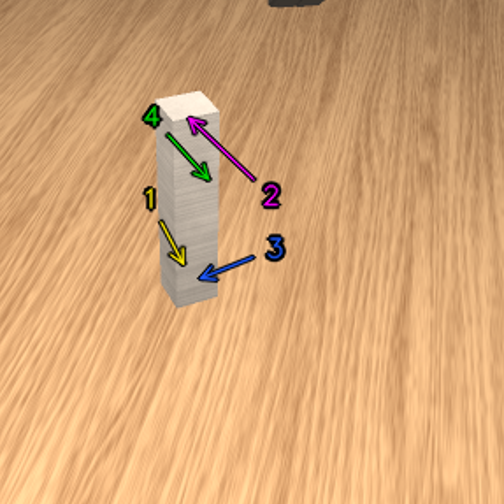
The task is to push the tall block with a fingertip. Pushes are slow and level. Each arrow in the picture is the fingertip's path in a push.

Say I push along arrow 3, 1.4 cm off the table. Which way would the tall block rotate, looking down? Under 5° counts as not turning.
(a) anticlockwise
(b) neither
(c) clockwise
c
